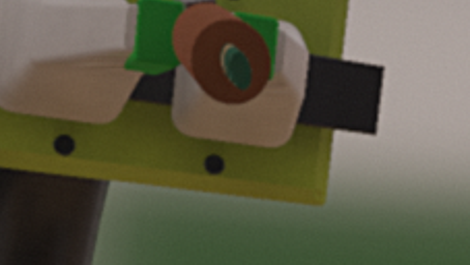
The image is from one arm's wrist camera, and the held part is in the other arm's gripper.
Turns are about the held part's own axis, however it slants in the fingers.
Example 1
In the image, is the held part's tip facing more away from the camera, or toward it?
Toward

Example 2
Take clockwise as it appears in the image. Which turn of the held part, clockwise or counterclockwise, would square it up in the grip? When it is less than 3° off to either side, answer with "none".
Clockwise
